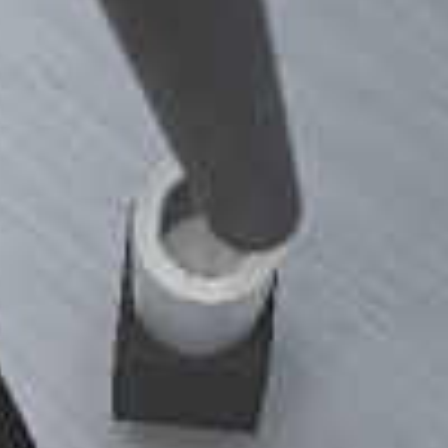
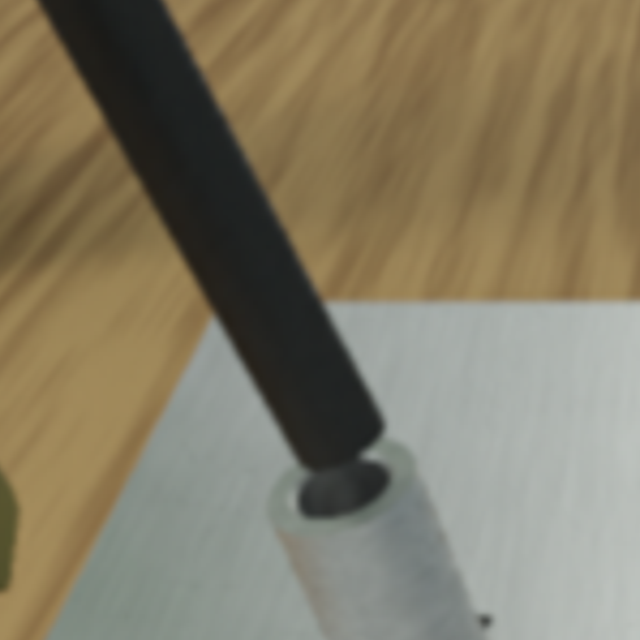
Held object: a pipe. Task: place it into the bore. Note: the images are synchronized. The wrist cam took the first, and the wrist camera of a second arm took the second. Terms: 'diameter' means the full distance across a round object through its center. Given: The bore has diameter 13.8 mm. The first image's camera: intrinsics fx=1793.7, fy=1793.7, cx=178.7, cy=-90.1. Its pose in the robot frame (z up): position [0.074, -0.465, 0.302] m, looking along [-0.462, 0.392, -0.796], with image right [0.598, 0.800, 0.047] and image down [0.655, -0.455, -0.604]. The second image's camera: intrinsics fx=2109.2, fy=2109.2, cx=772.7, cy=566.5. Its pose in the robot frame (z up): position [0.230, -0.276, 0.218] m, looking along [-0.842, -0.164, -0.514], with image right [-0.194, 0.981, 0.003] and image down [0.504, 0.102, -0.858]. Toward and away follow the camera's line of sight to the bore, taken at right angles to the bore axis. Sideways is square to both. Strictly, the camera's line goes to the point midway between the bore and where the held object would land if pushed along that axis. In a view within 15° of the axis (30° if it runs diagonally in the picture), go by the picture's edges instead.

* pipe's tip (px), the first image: x=254, y=204
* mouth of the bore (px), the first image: x=210, y=223
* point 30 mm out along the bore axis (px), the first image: x=219, y=170
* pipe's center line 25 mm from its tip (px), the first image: x=241, y=167
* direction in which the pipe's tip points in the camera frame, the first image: [0.10, 0.33, 0.94]
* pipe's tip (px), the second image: x=341, y=441
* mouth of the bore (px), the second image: x=341, y=485
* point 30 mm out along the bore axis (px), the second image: x=264, y=307
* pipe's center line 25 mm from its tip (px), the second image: x=256, y=285
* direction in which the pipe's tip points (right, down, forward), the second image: [0.32, 0.76, 0.57]
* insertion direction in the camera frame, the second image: [0.21, 0.75, 0.63]
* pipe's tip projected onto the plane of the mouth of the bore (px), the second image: x=365, y=497
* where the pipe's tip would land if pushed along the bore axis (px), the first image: x=249, y=220
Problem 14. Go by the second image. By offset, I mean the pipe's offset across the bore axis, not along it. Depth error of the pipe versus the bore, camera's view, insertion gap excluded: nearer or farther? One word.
nearer
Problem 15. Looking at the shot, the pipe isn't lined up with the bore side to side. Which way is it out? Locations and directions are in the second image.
Right
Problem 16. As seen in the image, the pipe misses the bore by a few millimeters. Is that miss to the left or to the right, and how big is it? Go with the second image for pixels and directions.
To the right, 2.4 mm
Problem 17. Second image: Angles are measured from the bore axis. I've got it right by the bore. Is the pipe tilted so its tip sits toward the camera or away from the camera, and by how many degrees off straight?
Tip toward the camera, 6°
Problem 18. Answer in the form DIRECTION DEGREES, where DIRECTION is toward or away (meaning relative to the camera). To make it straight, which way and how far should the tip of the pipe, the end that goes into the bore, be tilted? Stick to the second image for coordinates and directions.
away 6
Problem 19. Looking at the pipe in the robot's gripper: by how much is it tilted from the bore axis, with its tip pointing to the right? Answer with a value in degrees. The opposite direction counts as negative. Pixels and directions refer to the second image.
5
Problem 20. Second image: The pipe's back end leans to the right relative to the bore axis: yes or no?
no
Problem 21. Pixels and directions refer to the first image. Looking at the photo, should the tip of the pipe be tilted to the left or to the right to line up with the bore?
To the left.
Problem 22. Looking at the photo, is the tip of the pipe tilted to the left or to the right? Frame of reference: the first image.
To the right.
